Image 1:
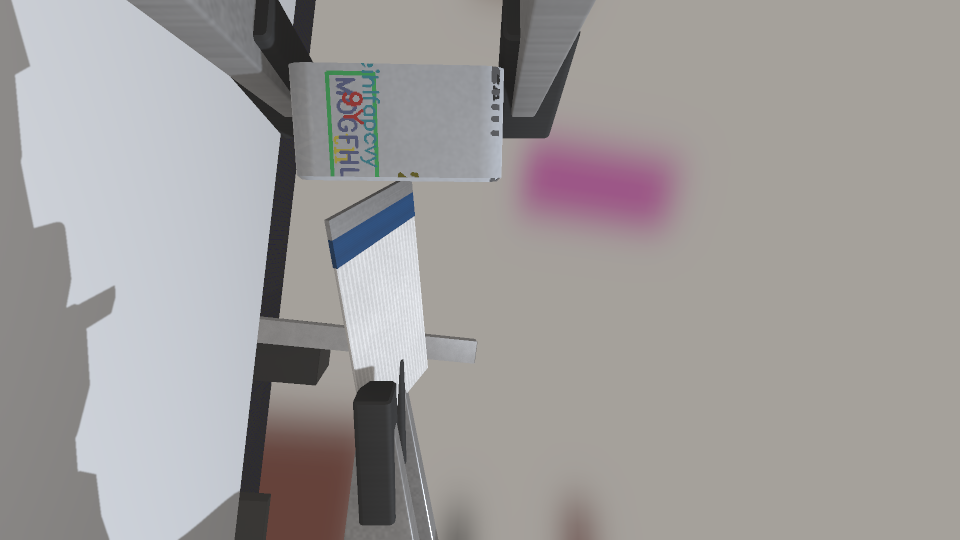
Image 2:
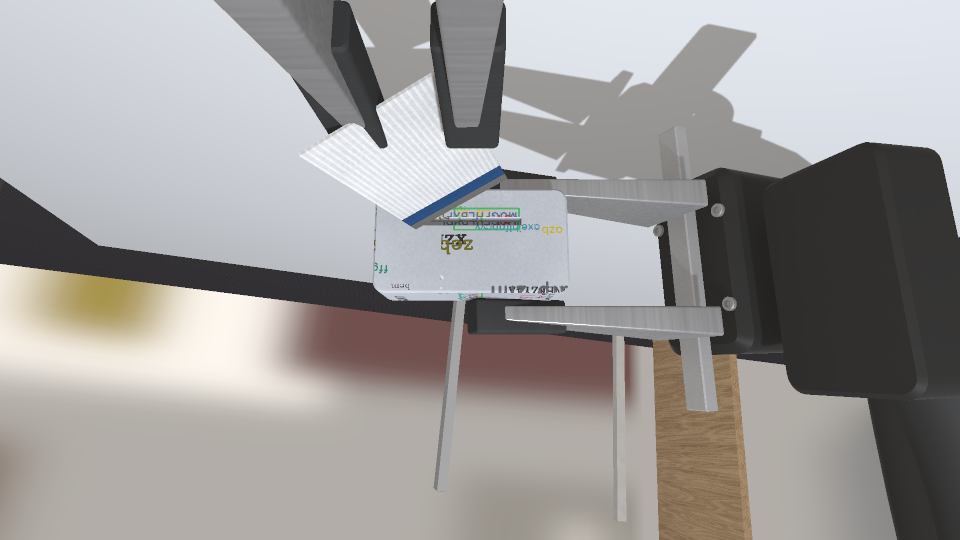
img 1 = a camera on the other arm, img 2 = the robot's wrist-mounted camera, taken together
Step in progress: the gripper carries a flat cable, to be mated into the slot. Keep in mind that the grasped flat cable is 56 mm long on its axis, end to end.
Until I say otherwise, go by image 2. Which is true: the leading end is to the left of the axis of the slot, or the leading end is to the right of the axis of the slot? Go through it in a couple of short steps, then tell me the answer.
Leading end at (460, 202), slot at (468, 221)
Gap along the axis ≈ 5.0 mm
Pushed straight in, it lands at (460, 208)
Its miss has a component of 6.0 px to the left
Scale that way ≈ 3.44 px/mm
Offset = 6.0 / 3.44 = 1.7 mm
=> Left

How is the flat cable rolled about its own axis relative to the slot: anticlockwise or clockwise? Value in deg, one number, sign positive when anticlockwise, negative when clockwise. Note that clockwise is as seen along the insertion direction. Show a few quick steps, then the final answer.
Across its leading end, its midline runs from (415, 227) to (505, 177)
Matched to the slot, that would run from (411, 206) to (511, 198)
So it's rolled about 25° anticlockwise
=> 25

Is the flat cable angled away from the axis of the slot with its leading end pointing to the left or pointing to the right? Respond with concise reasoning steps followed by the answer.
Leading end at (460, 202)
30 mm back along its center line: (422, 165)
If it were straight, that would be at (454, 158)
The difference has a component of 32.6 px to the left
At about 4.49 px/mm, that's 32.6 / 4.49 = 7.3 mm
Its rear end leans asin(7.3 / 30) = 14° that way, so its leading end points to the right
=> Right

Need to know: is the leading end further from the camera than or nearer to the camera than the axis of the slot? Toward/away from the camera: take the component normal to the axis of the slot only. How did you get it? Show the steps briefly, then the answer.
Image 2: leading end at (460, 202), slot at (468, 221)
Image 1: leading end at (372, 195), slot at (389, 171)
Let g be the gap along the axis, d the offset away from image 2's camera, and s the offset to the right in image 2
s ≈ -1.8 mm
In image 2 it looks 5.3 mm out along the axis: 0.29 g + 0.96 d + 0.02 s = 5.3
In image 1 it looks 4.9 mm out along the axis: 1.0 g - 0.01 d + 0.05 s = 4.9
Solving: g = 5.0 mm, d = 4.0 mm
=> Further

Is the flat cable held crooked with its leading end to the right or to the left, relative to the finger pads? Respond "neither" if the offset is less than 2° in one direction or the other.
Right

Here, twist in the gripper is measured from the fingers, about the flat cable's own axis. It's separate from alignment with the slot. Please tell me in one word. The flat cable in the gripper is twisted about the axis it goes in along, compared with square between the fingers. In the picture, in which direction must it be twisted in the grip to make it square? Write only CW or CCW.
CW

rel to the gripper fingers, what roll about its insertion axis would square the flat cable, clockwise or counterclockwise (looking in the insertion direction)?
clockwise

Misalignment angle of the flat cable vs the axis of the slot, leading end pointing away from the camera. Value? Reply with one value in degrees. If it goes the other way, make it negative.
1

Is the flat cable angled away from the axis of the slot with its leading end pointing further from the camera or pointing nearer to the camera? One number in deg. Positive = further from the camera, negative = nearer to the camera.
1
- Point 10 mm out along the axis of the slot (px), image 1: (390, 220)
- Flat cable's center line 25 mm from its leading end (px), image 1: (386, 298)
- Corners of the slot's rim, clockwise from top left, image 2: (415, 217), (521, 217), (521, 224), (415, 224)
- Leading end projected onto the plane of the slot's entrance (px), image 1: (371, 170)

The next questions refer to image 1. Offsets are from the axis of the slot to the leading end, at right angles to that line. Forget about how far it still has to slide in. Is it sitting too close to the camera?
No

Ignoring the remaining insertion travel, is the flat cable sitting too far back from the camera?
Yes.

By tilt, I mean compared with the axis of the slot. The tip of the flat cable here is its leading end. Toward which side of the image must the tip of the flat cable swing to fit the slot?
Right

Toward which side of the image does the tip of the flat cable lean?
Left
